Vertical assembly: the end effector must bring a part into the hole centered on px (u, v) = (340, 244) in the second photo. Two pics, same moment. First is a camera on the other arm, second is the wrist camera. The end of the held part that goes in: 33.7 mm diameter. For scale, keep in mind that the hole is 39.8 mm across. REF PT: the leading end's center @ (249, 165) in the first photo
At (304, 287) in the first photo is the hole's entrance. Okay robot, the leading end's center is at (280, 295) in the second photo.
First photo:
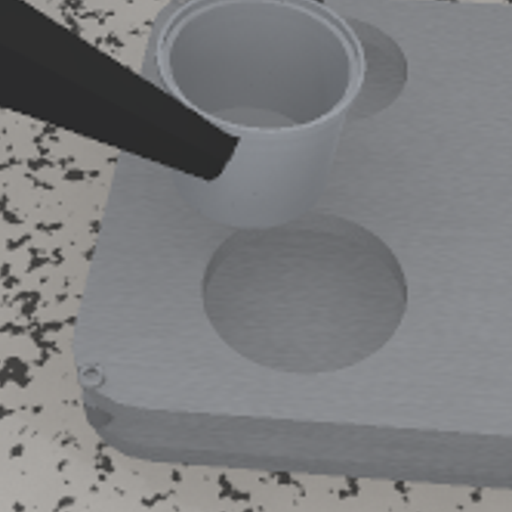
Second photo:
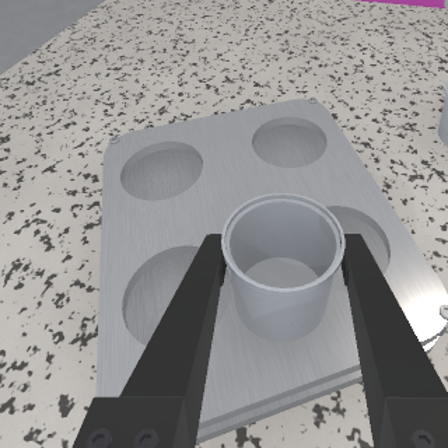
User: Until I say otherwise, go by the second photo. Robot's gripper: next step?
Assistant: Swing the part's top 6° toward the viewer, pivoting on its leading end. Move the part 21.5 mm to the right and 25.3 mm away from the viewer. Then guide it straight in.

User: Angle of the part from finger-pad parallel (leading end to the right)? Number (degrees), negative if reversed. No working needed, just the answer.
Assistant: -2
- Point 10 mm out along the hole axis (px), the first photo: (305, 253)
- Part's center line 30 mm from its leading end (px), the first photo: (260, 61)
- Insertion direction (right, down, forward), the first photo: [-0.01, 0.68, 0.73]
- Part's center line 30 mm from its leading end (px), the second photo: (283, 239)
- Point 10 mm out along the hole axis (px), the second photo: (343, 230)
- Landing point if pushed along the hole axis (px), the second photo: (280, 298)
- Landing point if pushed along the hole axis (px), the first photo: (249, 171)

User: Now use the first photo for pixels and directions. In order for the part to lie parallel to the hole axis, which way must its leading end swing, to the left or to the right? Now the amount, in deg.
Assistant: Right, 5°

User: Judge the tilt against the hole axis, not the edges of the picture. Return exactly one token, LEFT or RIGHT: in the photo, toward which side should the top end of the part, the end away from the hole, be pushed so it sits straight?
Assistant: LEFT
